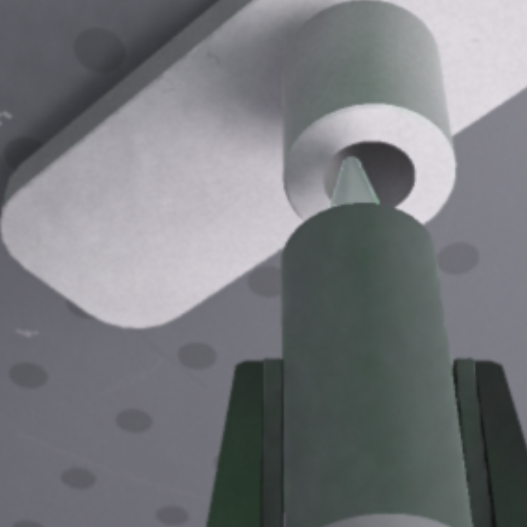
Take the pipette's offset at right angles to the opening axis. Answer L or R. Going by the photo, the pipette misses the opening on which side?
L
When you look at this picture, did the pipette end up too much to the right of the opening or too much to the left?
left
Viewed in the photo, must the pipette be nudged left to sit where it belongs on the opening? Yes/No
No
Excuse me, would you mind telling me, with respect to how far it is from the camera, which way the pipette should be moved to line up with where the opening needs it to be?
Farther from the camera
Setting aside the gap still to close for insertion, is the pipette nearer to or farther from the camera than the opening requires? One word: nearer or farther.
nearer
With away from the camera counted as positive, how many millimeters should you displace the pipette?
3.8 mm
